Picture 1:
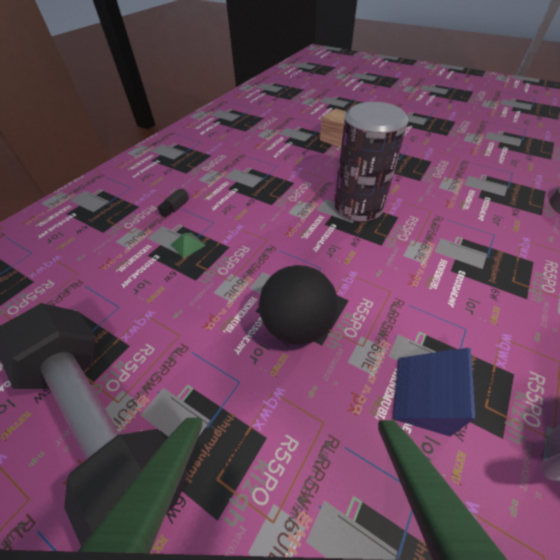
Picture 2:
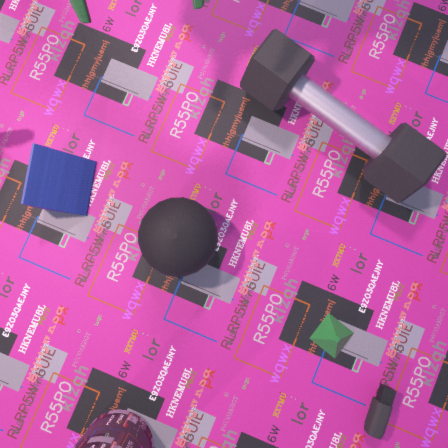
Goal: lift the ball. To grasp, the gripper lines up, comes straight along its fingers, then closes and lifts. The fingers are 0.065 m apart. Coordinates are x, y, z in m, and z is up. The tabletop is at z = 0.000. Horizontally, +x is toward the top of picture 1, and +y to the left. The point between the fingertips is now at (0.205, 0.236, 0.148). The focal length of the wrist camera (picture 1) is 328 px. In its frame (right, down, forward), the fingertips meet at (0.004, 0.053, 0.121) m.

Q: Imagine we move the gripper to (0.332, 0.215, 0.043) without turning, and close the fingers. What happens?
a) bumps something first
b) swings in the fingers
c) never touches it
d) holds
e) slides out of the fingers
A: a

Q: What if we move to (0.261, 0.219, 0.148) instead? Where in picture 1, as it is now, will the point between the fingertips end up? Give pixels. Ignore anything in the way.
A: (321, 302)

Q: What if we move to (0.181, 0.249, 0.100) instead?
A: (258, 517)

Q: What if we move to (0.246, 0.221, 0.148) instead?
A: (319, 329)

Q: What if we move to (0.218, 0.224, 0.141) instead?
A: (316, 397)

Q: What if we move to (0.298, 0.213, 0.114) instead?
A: (323, 285)

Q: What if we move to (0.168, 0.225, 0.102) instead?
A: (317, 555)

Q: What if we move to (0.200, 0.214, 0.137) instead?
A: (347, 447)

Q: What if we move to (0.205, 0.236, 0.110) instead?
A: (289, 449)
